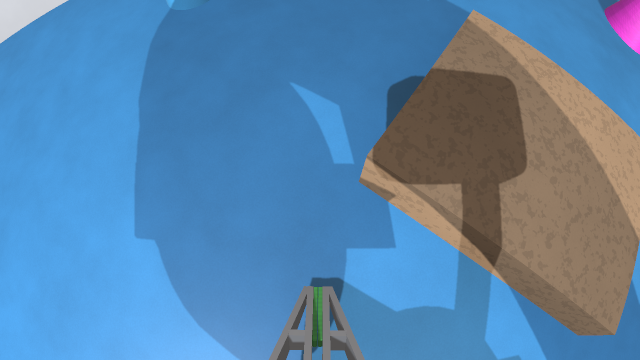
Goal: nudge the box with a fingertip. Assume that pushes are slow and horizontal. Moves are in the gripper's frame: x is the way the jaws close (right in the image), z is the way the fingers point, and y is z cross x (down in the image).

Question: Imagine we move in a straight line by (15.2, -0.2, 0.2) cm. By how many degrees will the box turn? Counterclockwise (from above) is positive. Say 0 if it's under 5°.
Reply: 22

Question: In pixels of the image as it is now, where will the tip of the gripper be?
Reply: (589, 262)

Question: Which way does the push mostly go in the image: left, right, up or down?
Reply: right
